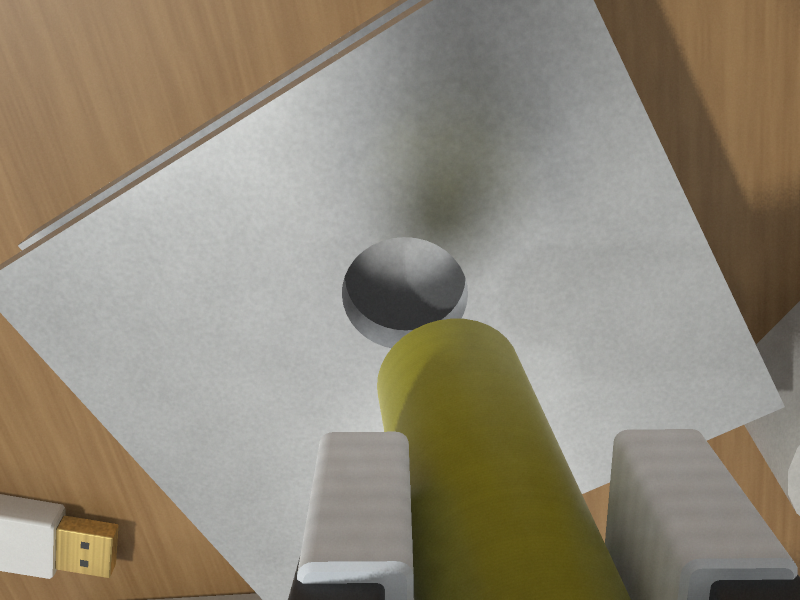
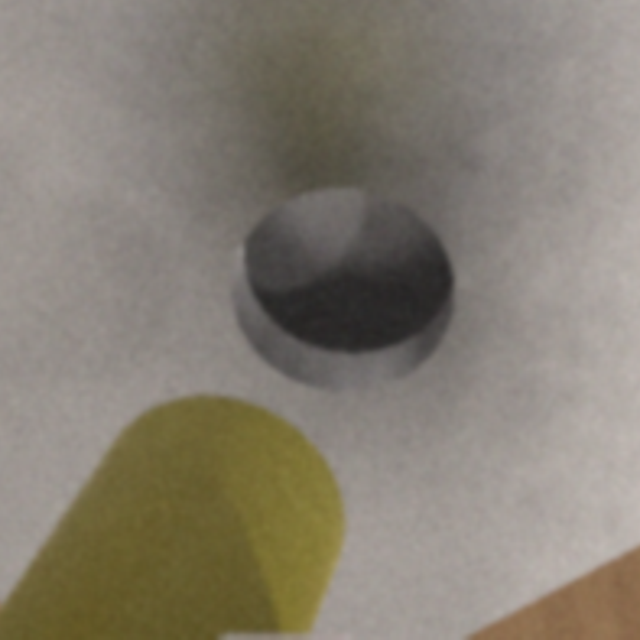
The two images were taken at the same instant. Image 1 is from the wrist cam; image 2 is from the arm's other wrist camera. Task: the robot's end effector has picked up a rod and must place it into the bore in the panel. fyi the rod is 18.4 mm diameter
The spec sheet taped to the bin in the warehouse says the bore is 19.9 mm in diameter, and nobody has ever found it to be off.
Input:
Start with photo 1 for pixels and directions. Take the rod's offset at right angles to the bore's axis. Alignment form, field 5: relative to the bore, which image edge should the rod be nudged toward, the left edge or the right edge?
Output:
Left edge

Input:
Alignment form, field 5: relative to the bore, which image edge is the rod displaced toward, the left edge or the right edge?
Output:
Right edge

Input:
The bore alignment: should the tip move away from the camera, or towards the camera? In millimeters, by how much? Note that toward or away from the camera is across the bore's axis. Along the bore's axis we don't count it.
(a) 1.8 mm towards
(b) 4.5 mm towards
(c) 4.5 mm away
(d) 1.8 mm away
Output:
d

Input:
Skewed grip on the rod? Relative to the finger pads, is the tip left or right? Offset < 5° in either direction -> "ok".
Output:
Left

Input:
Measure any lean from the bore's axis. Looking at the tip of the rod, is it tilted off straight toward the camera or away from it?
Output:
Toward

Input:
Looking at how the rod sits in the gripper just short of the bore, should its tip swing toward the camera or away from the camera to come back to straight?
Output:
Its tip should swing 1.6° away from the camera.

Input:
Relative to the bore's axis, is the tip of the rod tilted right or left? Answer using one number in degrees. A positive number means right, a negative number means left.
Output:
-7.9
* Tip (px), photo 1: [449, 381]
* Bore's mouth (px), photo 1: [404, 295]
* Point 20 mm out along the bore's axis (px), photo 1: [403, 361]
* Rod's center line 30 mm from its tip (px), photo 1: [504, 557]
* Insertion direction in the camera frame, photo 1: [0.02, -0.46, 0.89]
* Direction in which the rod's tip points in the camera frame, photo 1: [-0.12, -0.47, 0.87]
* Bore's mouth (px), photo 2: [343, 291]
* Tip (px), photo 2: [220, 512]
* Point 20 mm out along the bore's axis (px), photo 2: [315, 422]
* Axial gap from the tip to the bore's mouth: 28.0 mm
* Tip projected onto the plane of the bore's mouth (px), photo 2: [277, 312]
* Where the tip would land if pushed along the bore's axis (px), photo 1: [442, 284]

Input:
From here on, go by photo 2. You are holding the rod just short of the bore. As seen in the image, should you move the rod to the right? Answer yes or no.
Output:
Yes

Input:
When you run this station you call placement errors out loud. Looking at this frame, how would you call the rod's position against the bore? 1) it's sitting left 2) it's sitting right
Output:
1
